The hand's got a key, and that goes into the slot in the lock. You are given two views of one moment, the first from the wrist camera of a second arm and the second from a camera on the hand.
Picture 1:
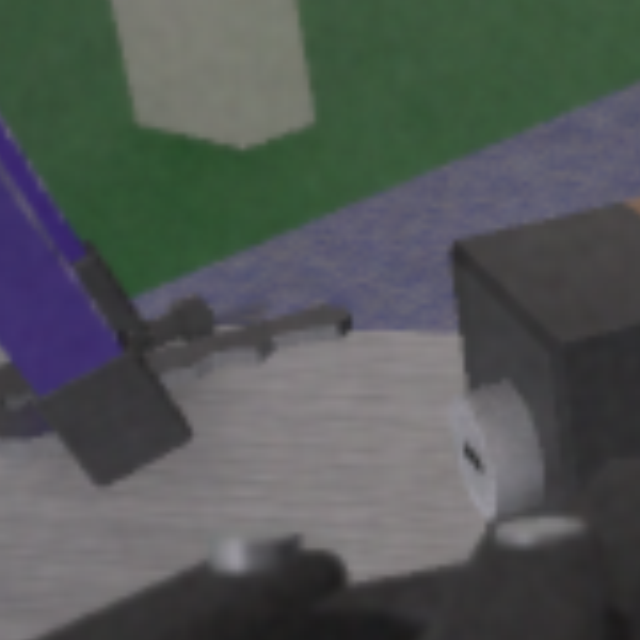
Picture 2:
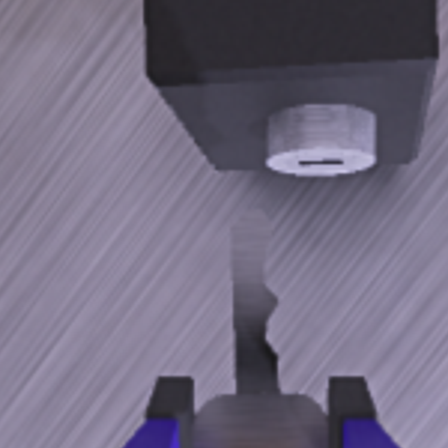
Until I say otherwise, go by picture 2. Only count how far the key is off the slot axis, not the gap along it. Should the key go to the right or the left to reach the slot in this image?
The right
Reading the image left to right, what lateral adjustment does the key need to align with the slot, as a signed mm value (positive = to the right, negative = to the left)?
+13 mm
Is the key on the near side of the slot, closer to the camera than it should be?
Yes
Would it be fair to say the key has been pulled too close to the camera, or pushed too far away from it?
pulled
